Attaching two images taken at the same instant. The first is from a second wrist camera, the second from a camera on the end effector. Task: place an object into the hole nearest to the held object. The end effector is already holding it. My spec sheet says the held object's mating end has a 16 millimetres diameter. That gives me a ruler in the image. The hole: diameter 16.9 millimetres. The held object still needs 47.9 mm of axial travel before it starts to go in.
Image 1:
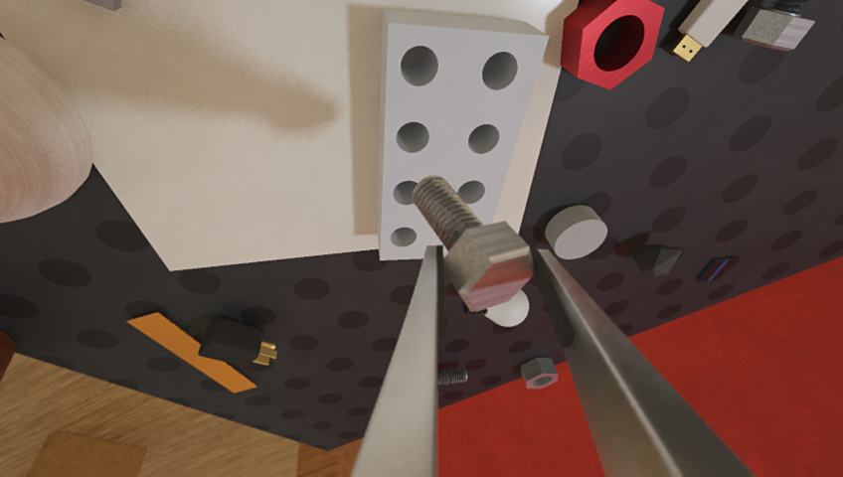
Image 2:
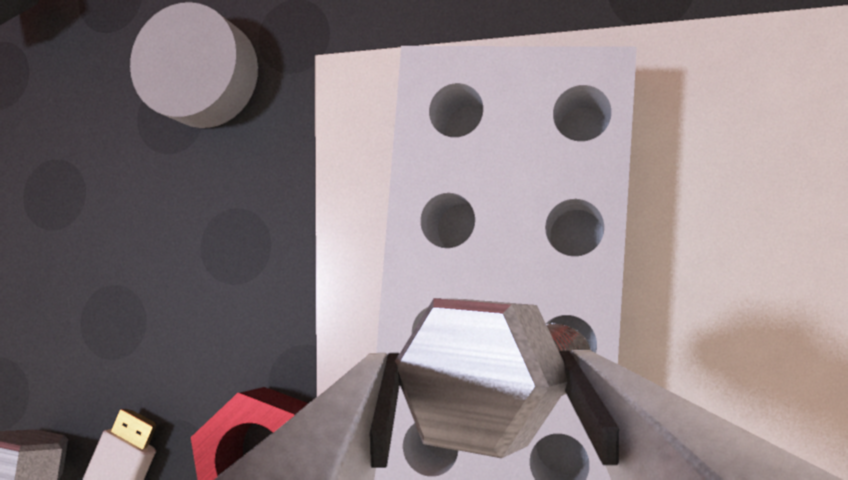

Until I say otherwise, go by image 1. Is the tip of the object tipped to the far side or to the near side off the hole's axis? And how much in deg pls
4 degrees to the near side
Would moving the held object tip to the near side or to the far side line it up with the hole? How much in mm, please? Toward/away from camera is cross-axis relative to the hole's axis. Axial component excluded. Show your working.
Tip at (429, 191), hole at (412, 137)
Gap along the axis ≈ 47.9 mm
Pushed straight in, it lands at (412, 136)
Its miss has a component of 1.4 px to the near side
Scale that way ≈ 1.82 px/mm
Offset = 1.4 / 1.82 = 0.8 mm
So: 0.8 mm to the far side
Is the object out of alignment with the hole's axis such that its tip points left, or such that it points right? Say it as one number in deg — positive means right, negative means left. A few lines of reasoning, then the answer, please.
Tip at (429, 191)
50 mm back along its center line: (496, 278)
If it were straight, that would be at (458, 286)
The difference has a component of 40.1 px right
At about 3.27 px/mm, that's 40.1 / 3.27 = 12.3 mm
Its rear end leans asin(12.3 / 50) = 14° that way, so its tip points left
So: -14
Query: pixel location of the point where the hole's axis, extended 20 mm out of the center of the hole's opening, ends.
(418, 158)
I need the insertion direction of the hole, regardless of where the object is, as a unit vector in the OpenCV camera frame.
[-0.16, -0.67, 0.72]
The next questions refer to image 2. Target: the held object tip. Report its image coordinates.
(559, 358)
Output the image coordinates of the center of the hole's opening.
(567, 344)
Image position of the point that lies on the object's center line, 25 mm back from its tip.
(520, 365)
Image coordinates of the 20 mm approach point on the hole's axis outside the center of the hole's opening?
(564, 348)
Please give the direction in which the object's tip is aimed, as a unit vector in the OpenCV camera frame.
[0.46, 0.08, 0.88]
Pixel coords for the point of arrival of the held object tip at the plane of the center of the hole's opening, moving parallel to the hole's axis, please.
(567, 347)
